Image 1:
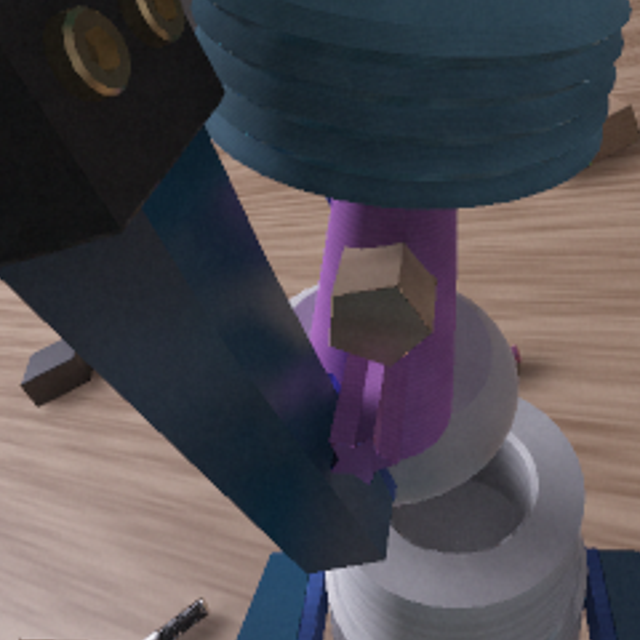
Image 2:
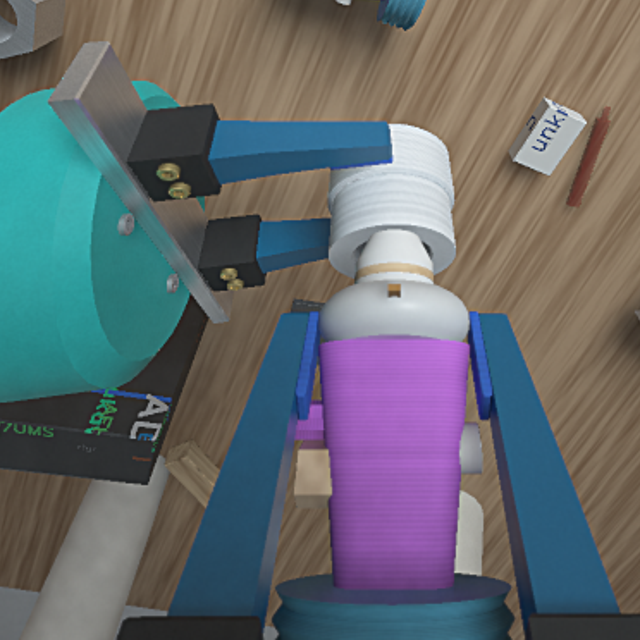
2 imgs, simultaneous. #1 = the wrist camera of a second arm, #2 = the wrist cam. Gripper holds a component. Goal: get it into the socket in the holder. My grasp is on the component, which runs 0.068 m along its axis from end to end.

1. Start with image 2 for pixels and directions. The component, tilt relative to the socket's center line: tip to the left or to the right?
right

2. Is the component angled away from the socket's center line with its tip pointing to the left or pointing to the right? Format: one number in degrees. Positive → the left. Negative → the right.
-2

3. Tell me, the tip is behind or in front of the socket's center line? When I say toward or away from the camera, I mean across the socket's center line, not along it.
in front

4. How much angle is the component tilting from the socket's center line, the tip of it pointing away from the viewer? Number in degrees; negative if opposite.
-6
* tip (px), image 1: (375, 468)
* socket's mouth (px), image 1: (456, 477)
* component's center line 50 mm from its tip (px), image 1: (402, 139)
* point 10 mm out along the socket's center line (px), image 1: (457, 423)
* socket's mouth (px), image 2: (392, 256)
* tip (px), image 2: (394, 239)
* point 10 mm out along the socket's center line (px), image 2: (393, 297)
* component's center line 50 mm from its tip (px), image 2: (393, 542)
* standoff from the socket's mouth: 1 mm
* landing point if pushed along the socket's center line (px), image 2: (394, 236)
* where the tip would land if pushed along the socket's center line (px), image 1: (375, 473)
